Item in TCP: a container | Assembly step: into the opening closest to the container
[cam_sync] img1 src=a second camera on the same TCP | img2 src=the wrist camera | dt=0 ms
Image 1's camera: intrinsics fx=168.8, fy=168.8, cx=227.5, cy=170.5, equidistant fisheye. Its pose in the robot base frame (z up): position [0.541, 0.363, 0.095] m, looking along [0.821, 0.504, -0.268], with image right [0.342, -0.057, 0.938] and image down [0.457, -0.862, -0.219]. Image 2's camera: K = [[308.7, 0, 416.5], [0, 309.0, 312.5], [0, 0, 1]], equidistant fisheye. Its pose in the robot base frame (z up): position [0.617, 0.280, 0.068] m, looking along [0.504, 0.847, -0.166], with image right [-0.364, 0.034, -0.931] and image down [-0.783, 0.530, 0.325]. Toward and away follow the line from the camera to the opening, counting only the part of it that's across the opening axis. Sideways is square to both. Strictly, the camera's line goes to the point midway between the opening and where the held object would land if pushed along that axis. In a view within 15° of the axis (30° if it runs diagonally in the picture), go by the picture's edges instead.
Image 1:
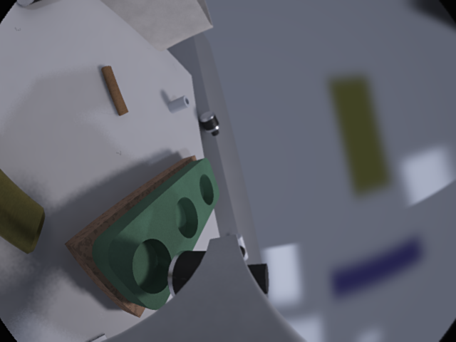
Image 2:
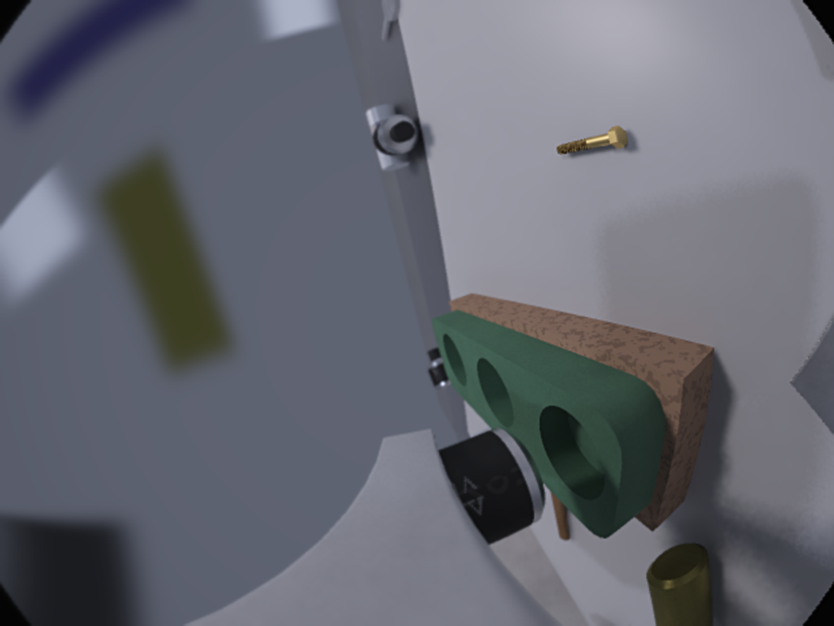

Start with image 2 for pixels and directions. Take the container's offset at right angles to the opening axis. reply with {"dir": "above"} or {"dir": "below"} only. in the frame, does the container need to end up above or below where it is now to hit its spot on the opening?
{"dir": "below"}

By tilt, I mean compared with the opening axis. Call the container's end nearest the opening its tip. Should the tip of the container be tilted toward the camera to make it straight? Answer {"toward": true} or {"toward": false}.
{"toward": true}

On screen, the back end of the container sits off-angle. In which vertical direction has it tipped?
Up

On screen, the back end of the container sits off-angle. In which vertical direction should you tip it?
Down

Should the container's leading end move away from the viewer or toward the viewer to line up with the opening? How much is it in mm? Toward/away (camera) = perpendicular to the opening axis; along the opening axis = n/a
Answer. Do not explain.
4.0 mm away

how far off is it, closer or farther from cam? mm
closer, 4.0 mm

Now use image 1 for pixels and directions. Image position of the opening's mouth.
[154, 266]

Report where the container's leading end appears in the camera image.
[181, 276]

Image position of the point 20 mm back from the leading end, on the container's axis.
[221, 279]

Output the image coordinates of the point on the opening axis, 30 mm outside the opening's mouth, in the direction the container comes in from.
[206, 270]

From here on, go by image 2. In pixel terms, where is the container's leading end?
[521, 472]

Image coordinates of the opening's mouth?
[568, 454]

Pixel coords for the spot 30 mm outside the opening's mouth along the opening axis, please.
[467, 507]

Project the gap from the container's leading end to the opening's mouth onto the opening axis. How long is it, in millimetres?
15.0 mm

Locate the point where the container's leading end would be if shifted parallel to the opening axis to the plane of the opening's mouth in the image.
[570, 444]

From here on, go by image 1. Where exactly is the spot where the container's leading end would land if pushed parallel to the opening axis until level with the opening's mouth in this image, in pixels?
[157, 273]
